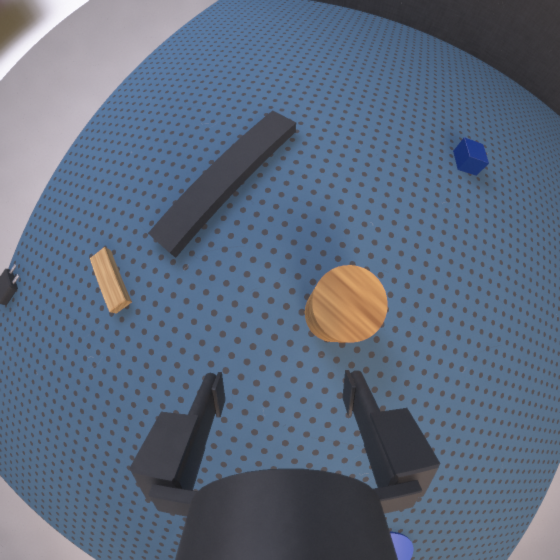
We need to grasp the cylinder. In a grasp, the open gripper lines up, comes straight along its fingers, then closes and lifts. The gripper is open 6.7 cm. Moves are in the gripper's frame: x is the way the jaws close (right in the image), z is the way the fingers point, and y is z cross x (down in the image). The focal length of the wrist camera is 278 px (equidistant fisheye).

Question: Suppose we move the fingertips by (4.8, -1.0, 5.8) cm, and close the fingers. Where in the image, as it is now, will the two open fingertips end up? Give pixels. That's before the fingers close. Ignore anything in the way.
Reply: (302, 330) and (388, 326)

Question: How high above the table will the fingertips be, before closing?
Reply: 4.8 cm

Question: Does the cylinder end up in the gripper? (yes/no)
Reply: yes
